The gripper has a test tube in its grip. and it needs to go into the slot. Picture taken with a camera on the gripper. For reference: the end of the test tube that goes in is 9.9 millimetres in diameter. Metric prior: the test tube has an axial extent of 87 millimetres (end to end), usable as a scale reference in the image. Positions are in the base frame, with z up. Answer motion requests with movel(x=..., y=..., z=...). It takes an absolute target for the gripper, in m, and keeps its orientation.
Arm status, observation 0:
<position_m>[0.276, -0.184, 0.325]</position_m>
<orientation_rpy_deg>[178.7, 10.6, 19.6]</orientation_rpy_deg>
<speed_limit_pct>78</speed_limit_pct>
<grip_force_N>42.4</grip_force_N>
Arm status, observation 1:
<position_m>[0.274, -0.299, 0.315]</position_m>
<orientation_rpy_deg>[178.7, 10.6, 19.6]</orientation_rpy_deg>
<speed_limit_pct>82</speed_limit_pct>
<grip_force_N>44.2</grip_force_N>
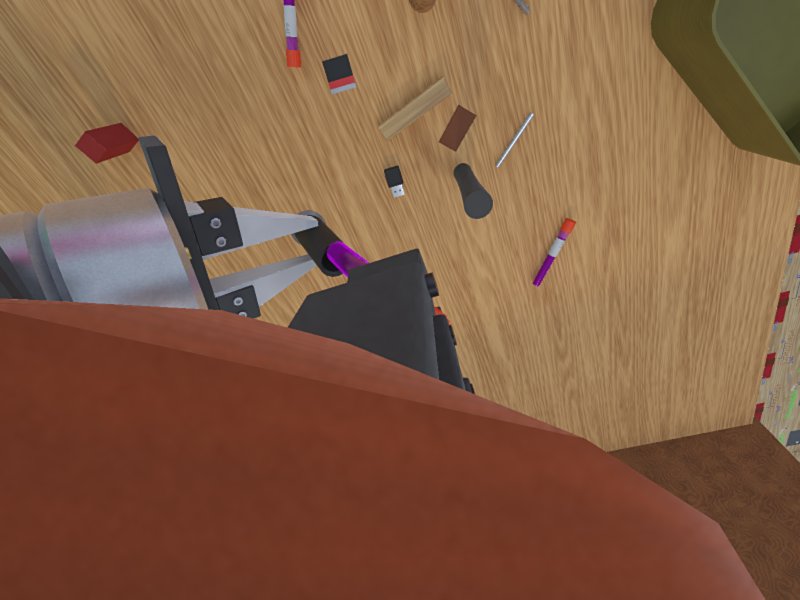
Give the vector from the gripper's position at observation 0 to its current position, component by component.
[-0.002, -0.115, -0.010]
